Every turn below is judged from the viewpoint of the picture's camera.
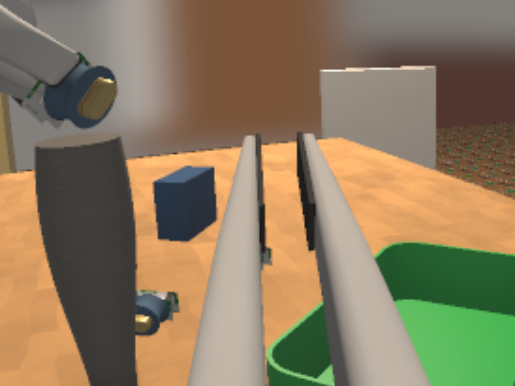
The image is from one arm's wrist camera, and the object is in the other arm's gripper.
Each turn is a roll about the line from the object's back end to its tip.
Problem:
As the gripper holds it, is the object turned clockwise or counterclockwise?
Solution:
counterclockwise
